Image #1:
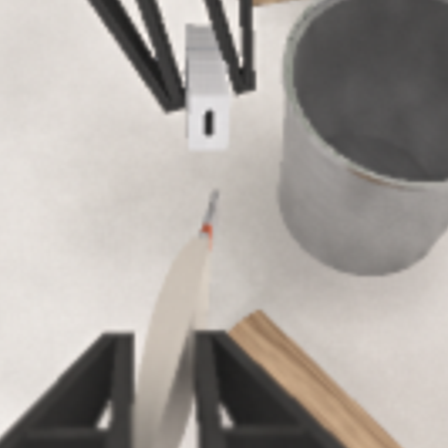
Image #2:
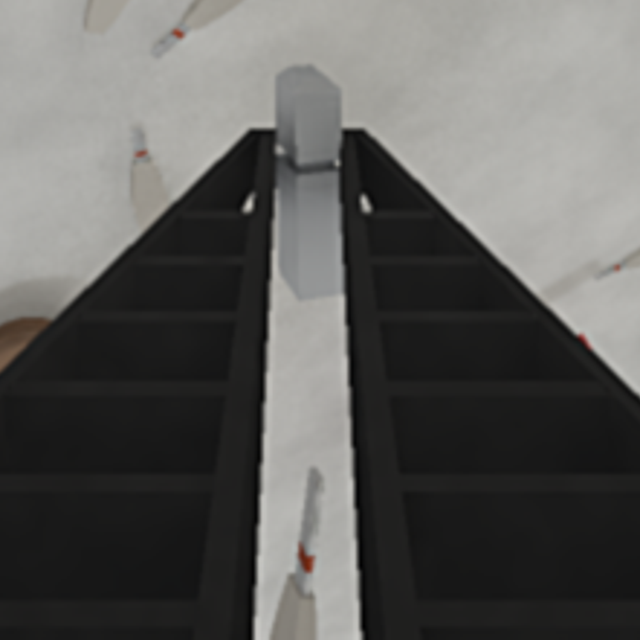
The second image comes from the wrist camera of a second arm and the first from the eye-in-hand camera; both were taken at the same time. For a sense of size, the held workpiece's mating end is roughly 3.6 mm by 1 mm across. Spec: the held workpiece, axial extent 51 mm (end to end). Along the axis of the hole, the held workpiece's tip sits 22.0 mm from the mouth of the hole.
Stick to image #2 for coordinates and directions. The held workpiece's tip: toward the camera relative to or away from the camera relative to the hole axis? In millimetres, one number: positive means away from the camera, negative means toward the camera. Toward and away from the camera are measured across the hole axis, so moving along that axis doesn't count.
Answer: -1
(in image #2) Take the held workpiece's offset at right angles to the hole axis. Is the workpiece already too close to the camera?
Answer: Yes
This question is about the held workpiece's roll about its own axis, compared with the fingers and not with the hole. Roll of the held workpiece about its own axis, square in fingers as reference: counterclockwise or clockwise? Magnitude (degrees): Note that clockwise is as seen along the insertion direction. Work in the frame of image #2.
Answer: Hard to tell from this view: somewhere between 28° clockwise and 4° counterclockwise. I'd look again from closer, or from another side.
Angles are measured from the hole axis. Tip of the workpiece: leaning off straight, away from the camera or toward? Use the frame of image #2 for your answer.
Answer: Away
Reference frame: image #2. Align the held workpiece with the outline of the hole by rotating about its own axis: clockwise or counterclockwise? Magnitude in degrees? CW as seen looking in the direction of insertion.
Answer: Hard to tell from this view: probably between 25° clockwise and 7° counterclockwise. I'd look again from closer, or from another side.
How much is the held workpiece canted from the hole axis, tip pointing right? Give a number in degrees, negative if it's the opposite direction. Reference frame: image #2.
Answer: 8
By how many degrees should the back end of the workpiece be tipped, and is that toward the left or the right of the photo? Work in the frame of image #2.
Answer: 8°, toward the right.
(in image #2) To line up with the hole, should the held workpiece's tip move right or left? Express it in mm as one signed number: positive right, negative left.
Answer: 0
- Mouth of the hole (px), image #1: (209, 123)
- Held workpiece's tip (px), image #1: (216, 203)
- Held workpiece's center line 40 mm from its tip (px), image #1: (160, 404)
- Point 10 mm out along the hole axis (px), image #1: (212, 160)
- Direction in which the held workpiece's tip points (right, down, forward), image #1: [0.18, -0.38, 0.91]
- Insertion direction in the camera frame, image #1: [0.01, -0.43, 0.90]
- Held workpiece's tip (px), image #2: (316, 474)
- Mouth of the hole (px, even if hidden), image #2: (310, 283)
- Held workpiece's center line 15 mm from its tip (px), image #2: (299, 603)
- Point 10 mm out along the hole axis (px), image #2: (312, 369)
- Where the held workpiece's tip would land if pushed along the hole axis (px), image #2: (313, 287)
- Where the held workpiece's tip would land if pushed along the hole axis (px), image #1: (209, 115)
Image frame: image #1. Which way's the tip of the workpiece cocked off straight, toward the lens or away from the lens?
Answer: Away
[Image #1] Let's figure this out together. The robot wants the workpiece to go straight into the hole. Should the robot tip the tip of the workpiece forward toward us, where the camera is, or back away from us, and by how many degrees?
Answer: Forward toward us, 4 degrees.
